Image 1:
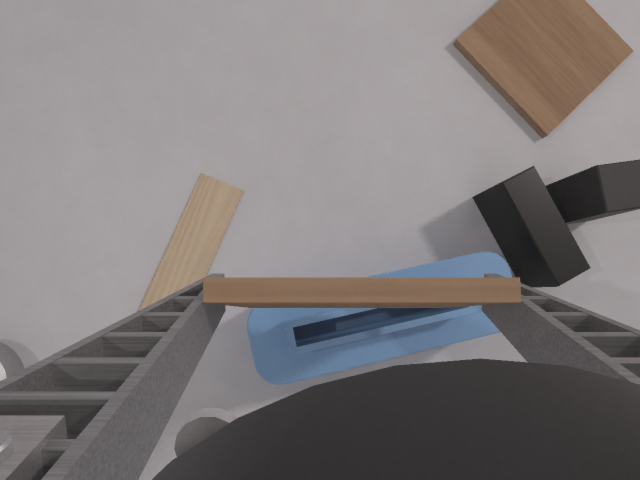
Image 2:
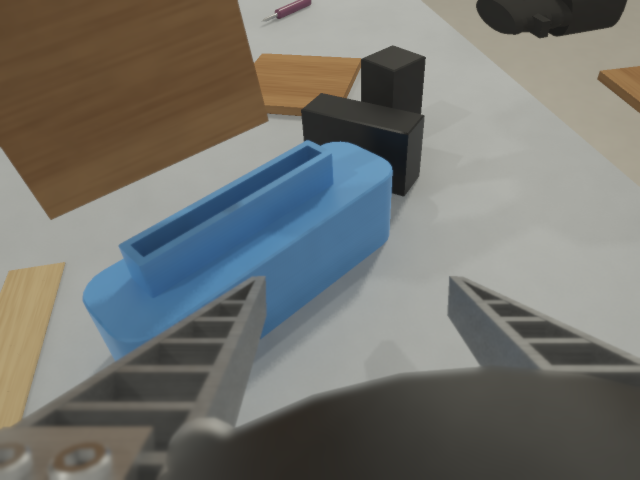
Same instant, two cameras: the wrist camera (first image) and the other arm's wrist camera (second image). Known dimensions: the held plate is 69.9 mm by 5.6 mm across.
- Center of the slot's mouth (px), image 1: (383, 316)
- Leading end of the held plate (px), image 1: (345, 300)
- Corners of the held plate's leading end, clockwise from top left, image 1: (249, 292), (440, 292), (440, 307), (249, 307)
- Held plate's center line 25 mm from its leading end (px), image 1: (349, 297)
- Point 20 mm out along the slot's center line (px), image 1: (395, 319)
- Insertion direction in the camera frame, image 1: [-0.10, 0.11, 0.99]
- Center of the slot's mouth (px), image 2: (235, 194)
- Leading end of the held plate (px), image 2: (164, 163)
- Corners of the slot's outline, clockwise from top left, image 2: (129, 244), (307, 145), (322, 152), (143, 257)
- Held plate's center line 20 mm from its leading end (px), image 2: (137, 104)
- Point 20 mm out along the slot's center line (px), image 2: (224, 141)
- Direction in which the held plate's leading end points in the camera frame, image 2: [0.16, 0.72, 0.68]
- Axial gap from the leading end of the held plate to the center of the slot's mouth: 1.53 cm
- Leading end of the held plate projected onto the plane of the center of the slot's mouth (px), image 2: (176, 203)
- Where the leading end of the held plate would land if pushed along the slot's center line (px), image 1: (339, 299)

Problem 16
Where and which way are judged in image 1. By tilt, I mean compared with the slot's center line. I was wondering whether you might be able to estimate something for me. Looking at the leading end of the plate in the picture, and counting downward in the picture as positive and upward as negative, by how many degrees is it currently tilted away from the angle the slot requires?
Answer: +2°

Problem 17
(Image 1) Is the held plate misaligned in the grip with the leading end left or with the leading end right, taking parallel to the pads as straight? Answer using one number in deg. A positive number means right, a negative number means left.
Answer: 0

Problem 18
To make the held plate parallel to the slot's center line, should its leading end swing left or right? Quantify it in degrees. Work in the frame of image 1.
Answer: 6 degrees left

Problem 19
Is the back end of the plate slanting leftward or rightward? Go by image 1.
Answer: It slants leftward.

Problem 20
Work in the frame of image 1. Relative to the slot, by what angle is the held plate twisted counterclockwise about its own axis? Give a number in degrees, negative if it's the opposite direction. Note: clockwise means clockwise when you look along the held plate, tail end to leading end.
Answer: -12

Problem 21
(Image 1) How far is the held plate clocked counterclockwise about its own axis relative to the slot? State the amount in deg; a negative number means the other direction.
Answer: -12

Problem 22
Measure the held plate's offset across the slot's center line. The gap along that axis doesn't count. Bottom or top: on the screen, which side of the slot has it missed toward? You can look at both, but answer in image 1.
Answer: top

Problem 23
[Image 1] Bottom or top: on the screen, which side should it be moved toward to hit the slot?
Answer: bottom
